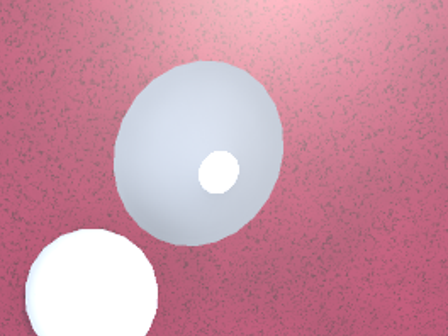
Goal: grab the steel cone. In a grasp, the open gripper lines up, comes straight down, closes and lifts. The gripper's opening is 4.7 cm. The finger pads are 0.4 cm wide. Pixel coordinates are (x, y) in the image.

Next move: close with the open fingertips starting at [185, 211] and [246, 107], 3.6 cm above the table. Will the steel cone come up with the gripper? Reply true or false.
false
